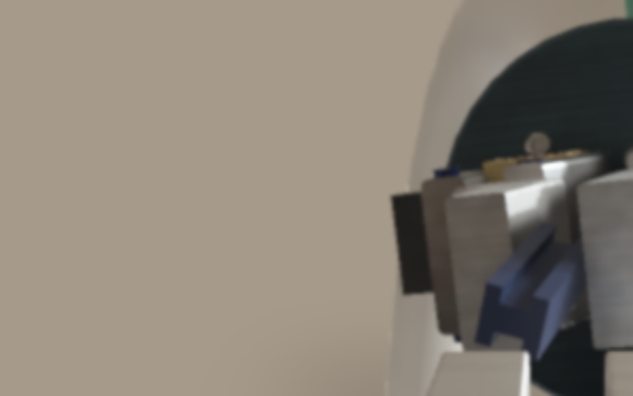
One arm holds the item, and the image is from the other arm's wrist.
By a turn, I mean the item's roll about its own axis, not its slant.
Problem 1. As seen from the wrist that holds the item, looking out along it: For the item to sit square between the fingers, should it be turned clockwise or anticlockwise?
Clockwise
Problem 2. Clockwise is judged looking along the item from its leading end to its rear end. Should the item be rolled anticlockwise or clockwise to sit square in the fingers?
Anticlockwise
